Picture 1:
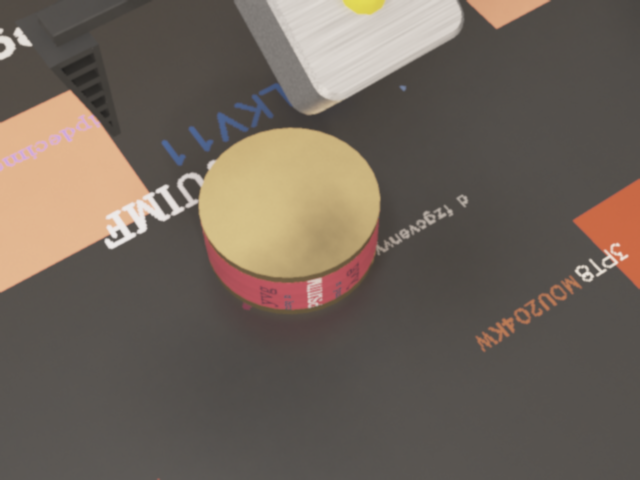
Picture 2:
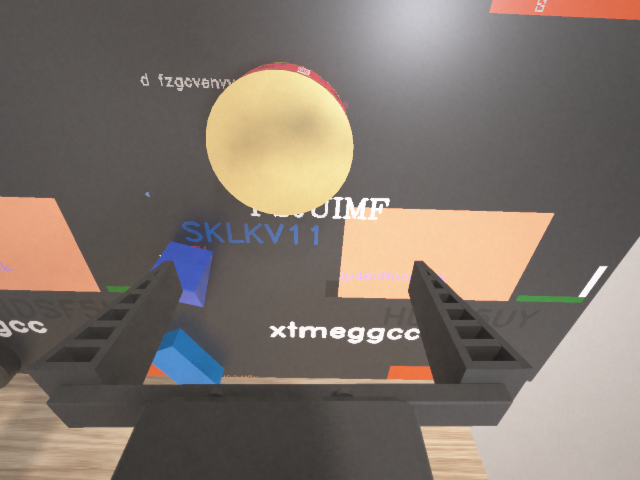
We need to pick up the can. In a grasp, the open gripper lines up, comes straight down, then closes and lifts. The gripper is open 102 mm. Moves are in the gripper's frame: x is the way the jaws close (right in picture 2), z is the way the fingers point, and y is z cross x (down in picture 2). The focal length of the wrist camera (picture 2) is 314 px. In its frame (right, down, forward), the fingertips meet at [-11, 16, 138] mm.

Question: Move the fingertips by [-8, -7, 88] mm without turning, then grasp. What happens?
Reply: It's held firmly, and lifts cleanly.

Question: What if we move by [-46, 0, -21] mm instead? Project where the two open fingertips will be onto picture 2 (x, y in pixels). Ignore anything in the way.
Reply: [36, 313] and [304, 313]

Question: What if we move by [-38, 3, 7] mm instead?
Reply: [103, 271] and [324, 271]

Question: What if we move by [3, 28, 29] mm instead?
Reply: [215, 279] and [395, 279]

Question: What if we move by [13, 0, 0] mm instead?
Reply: [208, 276] and [441, 276]

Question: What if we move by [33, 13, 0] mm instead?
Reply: [256, 296] and [476, 296]

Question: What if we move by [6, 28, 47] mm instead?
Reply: [228, 259] and [394, 259]

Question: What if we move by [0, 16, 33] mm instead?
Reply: [207, 258] and [391, 258]
